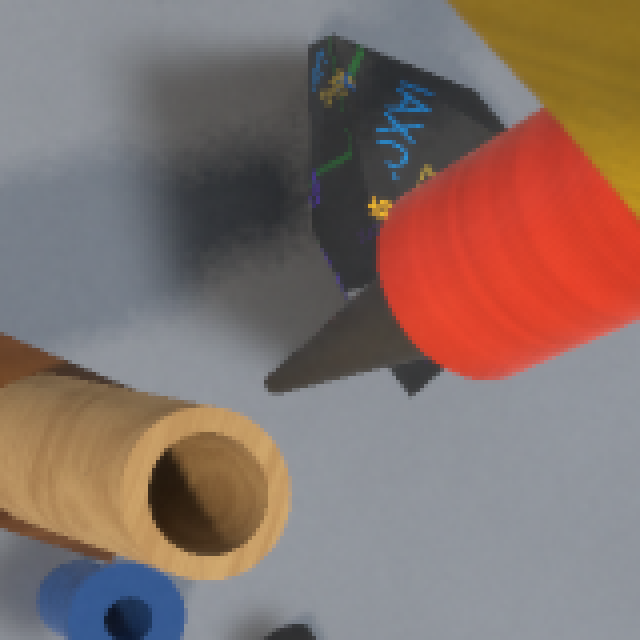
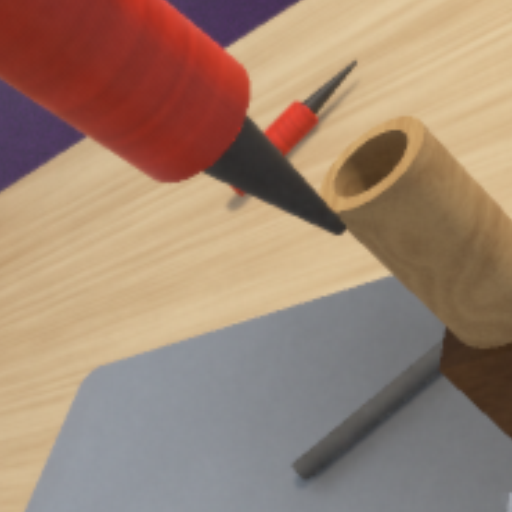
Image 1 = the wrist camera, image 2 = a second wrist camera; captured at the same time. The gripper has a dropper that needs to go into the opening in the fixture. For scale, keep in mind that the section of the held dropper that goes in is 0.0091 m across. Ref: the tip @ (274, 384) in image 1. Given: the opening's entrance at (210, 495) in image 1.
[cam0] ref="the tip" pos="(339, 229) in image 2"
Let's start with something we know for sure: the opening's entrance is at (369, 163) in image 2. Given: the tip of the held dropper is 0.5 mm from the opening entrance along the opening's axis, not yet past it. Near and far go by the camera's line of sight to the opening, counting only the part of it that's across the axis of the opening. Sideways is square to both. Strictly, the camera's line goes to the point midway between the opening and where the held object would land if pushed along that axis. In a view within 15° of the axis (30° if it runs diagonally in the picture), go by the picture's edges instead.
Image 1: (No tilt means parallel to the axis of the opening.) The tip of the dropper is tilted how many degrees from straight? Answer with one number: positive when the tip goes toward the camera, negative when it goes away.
-4°
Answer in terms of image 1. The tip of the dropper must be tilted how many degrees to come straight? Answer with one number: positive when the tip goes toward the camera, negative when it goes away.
+4°
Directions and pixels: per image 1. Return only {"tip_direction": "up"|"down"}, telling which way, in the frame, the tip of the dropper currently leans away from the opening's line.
{"tip_direction": "down"}
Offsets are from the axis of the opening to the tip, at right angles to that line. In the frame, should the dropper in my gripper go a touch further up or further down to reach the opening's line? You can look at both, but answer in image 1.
down
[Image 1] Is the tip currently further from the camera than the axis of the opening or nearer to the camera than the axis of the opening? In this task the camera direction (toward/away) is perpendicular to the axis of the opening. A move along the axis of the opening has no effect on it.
Further
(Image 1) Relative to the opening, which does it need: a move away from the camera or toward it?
toward
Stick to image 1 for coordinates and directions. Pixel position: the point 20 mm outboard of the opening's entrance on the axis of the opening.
(332, 528)
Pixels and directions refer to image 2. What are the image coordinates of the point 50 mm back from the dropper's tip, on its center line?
(69, 29)
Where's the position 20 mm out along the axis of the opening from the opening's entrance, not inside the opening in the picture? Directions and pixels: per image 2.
(271, 63)
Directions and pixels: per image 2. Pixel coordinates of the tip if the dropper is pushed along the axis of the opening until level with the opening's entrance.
(342, 231)
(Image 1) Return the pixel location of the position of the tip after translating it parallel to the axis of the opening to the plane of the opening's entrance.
(271, 384)
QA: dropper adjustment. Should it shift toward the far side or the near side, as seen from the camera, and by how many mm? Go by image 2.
Far side, 8 mm
